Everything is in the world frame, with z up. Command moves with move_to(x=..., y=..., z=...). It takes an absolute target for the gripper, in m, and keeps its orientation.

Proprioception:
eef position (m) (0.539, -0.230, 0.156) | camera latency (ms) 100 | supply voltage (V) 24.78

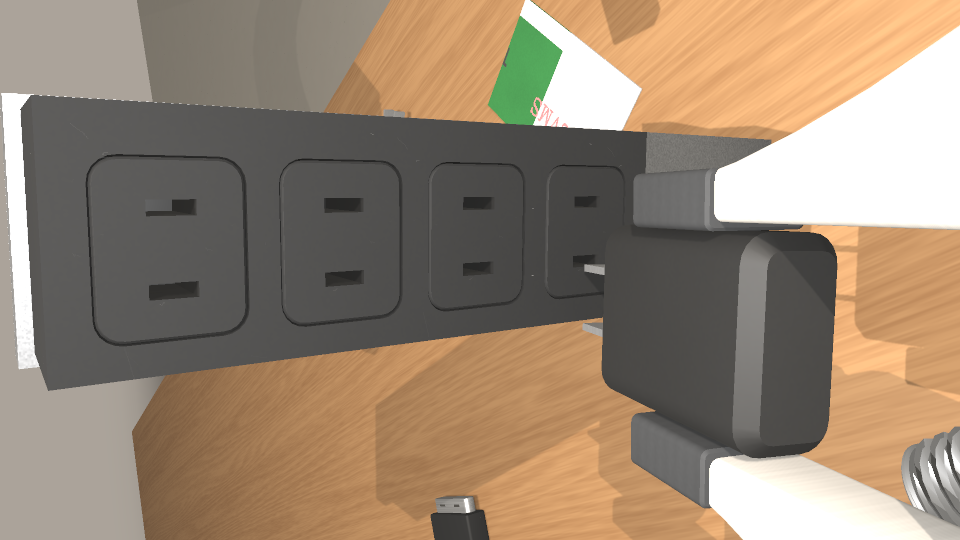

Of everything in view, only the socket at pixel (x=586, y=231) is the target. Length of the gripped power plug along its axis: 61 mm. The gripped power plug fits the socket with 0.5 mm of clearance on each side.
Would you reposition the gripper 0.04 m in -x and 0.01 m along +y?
move_to(x=0.499, y=-0.220, z=0.156)
